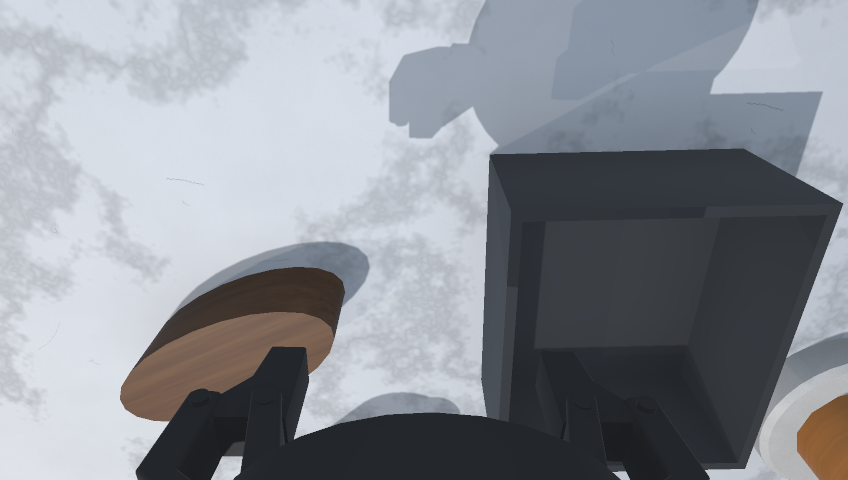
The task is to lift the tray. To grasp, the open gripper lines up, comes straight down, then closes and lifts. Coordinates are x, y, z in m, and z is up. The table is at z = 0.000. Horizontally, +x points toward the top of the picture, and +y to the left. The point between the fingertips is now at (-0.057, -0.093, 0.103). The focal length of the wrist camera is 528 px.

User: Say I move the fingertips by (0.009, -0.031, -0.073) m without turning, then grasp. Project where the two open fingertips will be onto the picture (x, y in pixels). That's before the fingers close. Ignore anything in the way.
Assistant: (418, 222) and (580, 225)

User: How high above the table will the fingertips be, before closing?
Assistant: 0.030 m

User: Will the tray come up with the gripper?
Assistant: Yes.
